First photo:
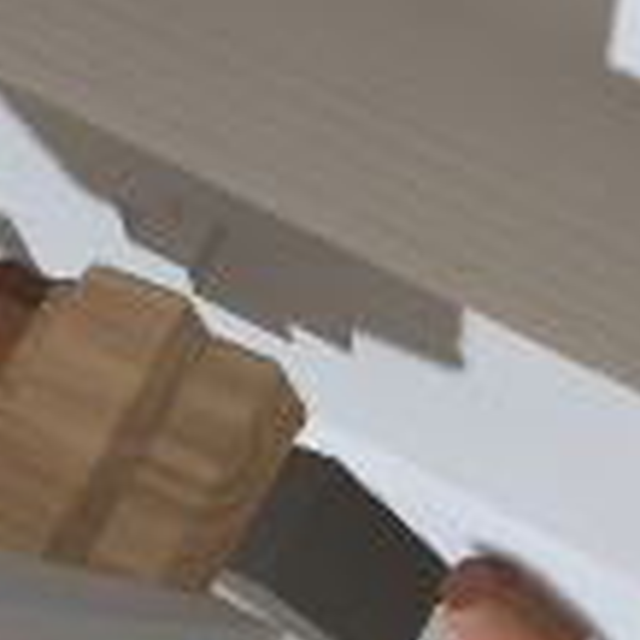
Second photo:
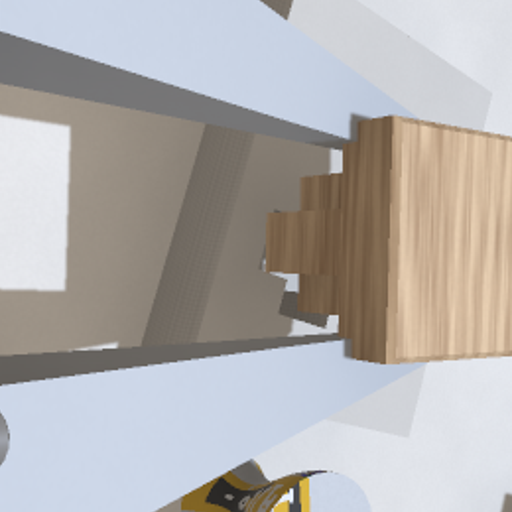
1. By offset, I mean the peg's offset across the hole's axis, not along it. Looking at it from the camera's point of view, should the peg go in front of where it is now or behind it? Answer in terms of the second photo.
behind
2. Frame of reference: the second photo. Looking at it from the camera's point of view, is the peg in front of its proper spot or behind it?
front
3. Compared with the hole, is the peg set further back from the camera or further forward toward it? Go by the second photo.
Further forward
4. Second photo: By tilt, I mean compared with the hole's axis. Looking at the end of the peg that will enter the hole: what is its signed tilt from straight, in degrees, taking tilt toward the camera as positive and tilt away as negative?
-2°
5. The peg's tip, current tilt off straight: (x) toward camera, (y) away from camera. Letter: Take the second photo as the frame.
y
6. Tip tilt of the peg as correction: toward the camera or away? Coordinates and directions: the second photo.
As correction, the tip should be tilted 2° toward the camera.
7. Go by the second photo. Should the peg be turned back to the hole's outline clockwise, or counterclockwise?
clockwise
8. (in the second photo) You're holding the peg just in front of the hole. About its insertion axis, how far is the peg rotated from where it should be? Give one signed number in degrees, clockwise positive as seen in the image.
-16°
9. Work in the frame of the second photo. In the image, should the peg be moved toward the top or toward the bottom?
Bottom
